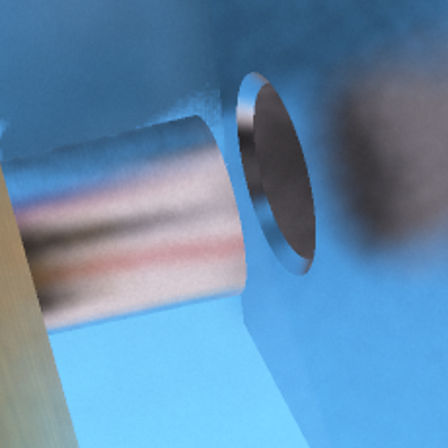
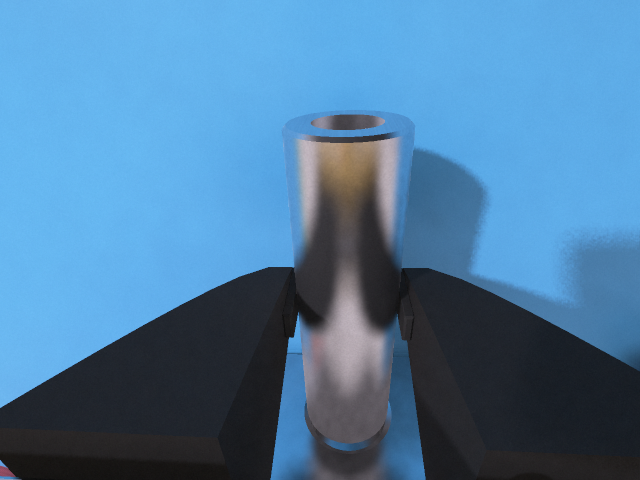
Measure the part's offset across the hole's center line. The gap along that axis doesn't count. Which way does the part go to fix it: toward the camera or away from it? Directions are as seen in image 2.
Away from the camera, 4.4 mm.
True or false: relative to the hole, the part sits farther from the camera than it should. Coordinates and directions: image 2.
False
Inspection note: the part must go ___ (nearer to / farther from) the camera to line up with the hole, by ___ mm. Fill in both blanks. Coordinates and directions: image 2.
Farther from, 4.4 mm
